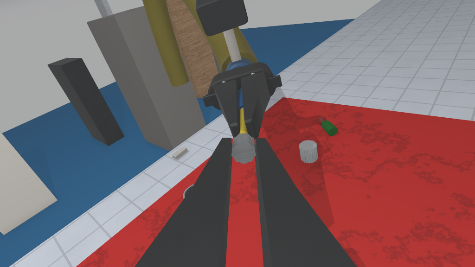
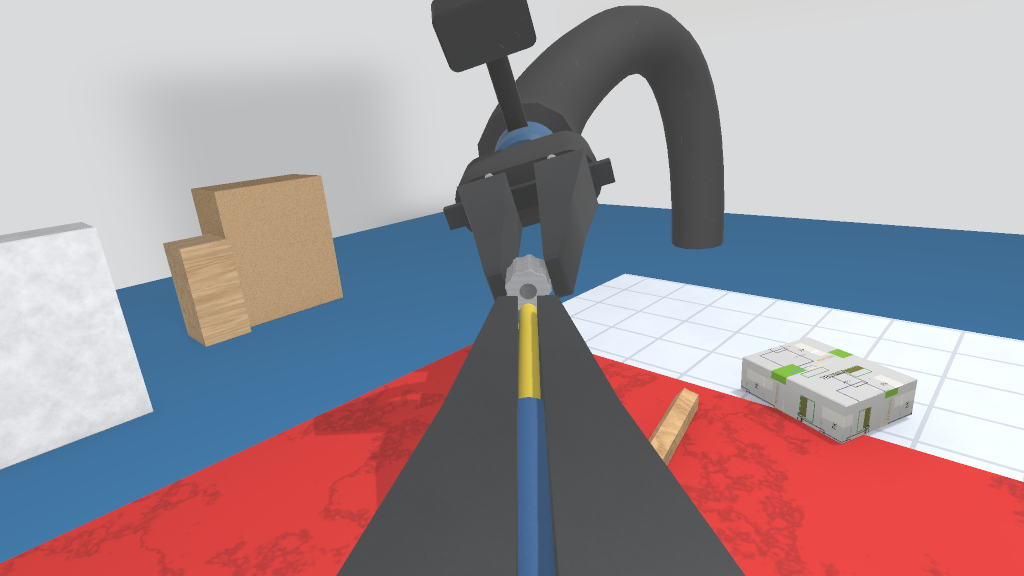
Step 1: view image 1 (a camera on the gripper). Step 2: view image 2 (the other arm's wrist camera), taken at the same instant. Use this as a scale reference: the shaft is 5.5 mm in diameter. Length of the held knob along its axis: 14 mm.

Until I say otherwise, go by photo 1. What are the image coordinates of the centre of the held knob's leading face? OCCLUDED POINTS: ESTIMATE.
[243, 143]

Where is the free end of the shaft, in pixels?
[243, 134]

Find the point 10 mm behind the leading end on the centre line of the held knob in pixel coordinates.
[243, 150]

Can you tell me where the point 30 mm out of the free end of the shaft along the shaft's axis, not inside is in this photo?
[243, 155]

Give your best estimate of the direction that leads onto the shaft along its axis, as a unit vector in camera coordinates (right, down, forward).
[0.02, -0.42, 0.91]

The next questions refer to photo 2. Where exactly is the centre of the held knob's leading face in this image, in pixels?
[528, 291]

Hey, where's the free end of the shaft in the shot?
[528, 310]

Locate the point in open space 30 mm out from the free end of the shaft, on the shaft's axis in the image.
[528, 271]

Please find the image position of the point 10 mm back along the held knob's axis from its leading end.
[528, 279]

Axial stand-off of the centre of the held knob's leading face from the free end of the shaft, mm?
13.5 mm

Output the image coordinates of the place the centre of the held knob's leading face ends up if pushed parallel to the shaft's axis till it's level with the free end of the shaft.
[528, 310]

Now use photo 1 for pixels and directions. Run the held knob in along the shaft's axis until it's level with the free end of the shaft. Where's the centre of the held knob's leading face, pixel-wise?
[243, 134]

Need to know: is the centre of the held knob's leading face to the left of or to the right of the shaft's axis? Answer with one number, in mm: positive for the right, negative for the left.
0.0
